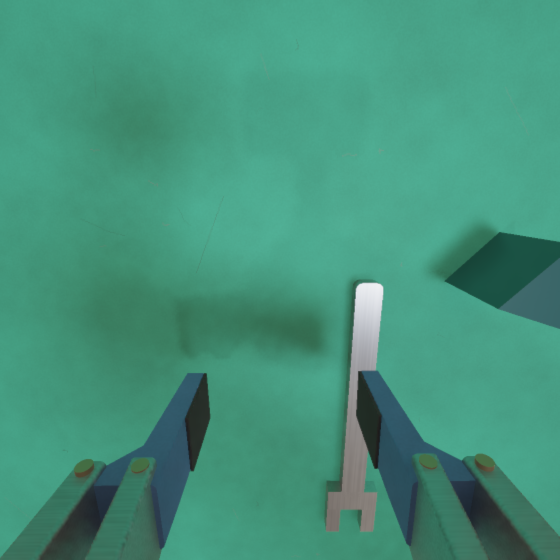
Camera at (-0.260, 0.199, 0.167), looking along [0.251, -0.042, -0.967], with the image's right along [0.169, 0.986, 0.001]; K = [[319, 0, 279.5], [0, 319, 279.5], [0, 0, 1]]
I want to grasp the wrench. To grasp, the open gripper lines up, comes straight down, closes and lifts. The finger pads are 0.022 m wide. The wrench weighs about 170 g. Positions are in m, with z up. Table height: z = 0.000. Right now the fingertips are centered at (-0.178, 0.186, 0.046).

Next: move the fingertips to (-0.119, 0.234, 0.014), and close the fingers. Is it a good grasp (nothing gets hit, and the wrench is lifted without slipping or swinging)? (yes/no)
no
